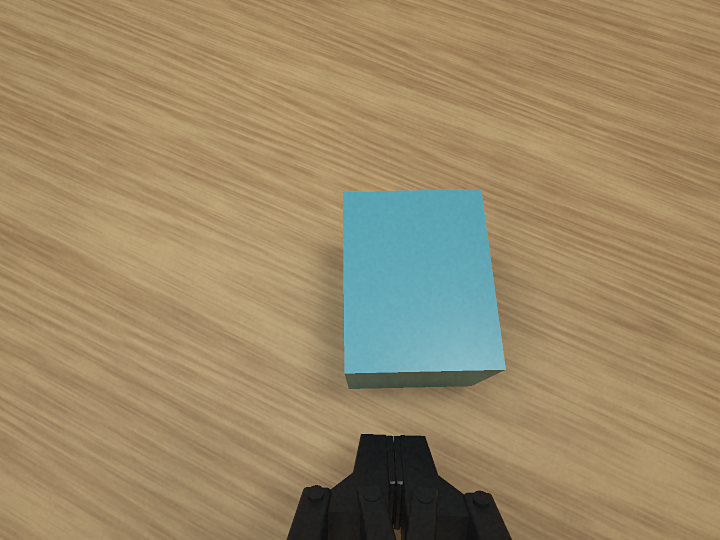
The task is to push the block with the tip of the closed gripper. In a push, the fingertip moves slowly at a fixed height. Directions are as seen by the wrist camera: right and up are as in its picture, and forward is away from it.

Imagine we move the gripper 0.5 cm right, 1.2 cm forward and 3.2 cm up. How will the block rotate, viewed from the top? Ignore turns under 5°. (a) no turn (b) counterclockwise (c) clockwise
a

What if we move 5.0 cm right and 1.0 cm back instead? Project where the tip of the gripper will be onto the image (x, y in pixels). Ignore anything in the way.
(556, 471)

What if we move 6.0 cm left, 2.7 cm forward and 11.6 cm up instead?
(235, 134)

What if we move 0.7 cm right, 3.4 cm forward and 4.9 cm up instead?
(403, 303)

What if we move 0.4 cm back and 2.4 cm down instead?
(392, 537)
